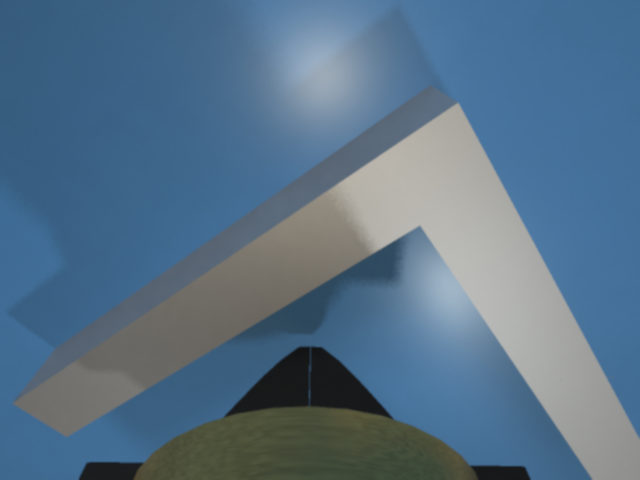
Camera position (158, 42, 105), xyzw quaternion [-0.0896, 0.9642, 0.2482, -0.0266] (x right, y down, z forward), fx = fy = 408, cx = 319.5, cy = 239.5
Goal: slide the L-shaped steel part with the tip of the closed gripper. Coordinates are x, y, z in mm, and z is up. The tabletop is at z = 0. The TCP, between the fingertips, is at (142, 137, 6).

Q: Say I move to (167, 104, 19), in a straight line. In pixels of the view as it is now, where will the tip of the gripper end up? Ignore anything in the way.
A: (235, 276)

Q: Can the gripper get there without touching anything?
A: No
